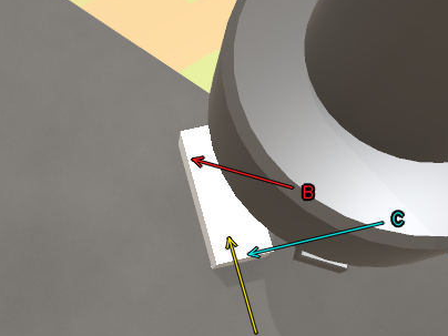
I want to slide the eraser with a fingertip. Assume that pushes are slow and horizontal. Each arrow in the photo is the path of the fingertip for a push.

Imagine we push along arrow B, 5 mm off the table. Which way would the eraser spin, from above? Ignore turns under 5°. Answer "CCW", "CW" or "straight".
CCW

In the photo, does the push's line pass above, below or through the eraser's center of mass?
Above it

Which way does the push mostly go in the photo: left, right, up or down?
left
